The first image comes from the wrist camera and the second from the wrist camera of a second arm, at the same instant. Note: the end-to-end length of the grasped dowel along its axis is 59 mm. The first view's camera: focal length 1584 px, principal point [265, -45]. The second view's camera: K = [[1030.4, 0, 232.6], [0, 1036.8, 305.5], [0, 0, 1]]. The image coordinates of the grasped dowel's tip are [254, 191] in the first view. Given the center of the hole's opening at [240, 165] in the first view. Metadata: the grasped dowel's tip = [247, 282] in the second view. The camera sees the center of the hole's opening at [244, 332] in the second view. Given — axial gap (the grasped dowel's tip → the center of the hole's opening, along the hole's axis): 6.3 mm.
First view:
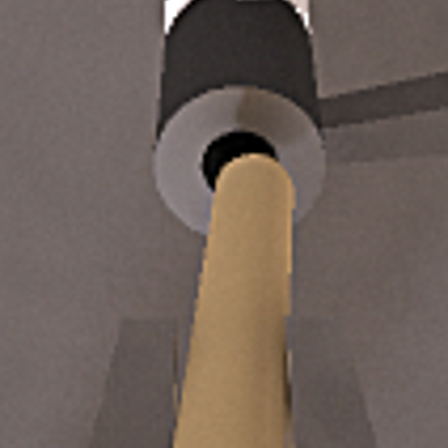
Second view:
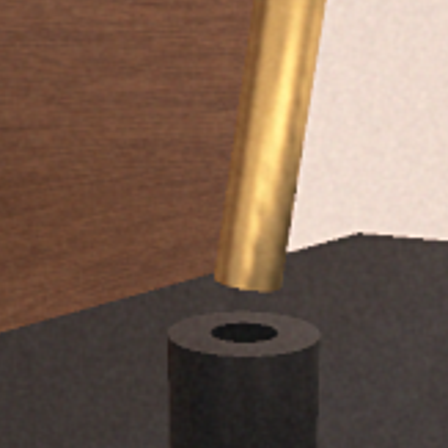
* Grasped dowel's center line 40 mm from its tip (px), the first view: [235, 390]
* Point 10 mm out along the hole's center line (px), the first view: [241, 214]
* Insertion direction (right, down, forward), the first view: [-0.02, -0.35, 0.94]
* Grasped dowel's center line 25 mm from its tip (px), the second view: [281, 56]
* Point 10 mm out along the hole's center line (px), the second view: [244, 247]
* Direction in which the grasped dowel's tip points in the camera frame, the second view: [-0.14, 0.96, 0.23]
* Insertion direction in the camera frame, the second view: [-0.01, 0.96, 0.27]
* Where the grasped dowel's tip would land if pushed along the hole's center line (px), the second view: [246, 336]
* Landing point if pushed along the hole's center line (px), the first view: [253, 161]
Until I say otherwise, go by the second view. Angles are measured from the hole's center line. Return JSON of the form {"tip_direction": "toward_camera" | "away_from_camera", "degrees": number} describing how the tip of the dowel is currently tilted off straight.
{"tip_direction": "toward_camera", "degrees": 2}
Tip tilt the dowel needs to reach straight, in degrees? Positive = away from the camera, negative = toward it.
+2°
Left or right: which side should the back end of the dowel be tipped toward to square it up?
Left
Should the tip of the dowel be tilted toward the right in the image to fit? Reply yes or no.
yes
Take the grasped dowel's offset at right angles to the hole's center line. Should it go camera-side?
No.
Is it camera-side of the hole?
Yes.
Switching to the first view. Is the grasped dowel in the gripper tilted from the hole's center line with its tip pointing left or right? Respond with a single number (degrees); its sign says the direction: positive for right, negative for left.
3
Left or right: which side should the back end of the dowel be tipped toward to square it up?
Right
